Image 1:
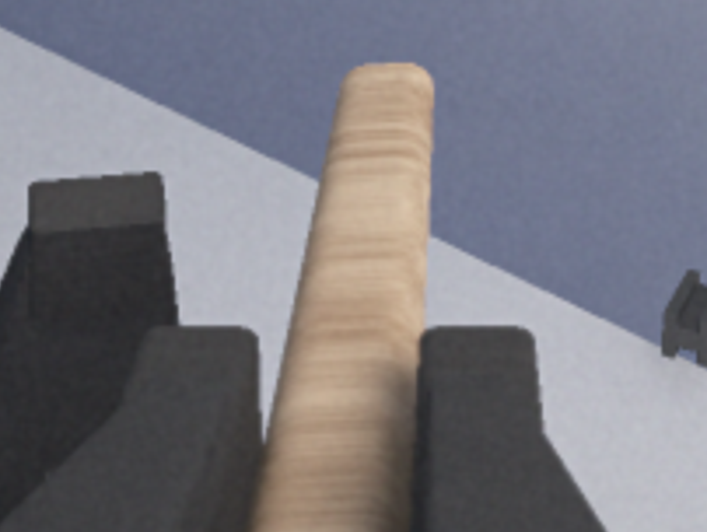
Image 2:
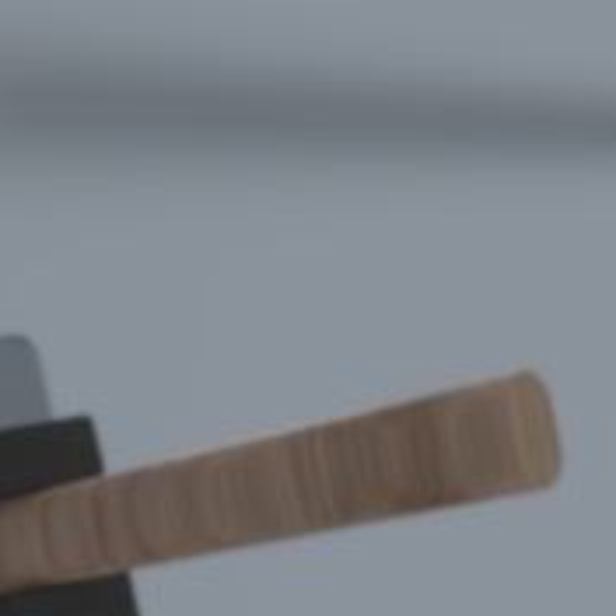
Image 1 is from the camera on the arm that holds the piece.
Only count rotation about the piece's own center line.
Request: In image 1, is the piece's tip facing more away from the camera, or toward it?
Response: away

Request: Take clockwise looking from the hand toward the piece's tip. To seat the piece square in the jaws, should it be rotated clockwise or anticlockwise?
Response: clockwise
